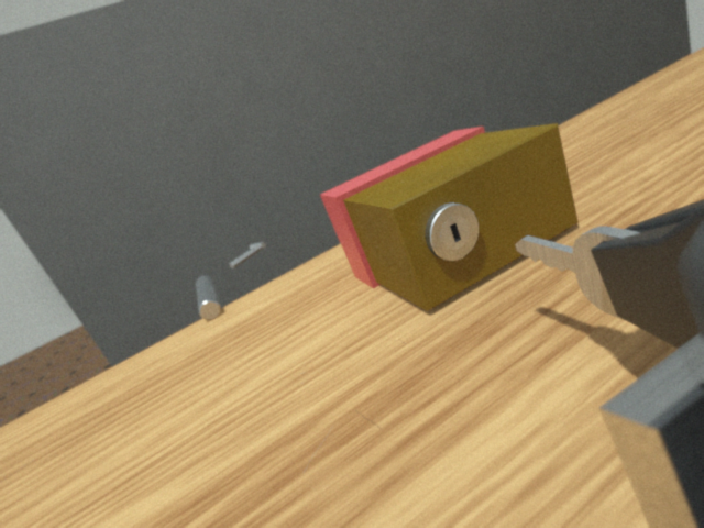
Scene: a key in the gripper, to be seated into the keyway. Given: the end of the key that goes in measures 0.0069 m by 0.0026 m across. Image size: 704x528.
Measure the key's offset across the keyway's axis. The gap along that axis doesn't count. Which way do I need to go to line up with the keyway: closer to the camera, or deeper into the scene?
Deeper into the scene.

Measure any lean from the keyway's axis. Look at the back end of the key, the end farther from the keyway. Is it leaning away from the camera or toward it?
Away

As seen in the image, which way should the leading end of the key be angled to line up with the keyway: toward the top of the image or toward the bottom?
bottom

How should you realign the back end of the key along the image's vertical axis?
Tilt it up
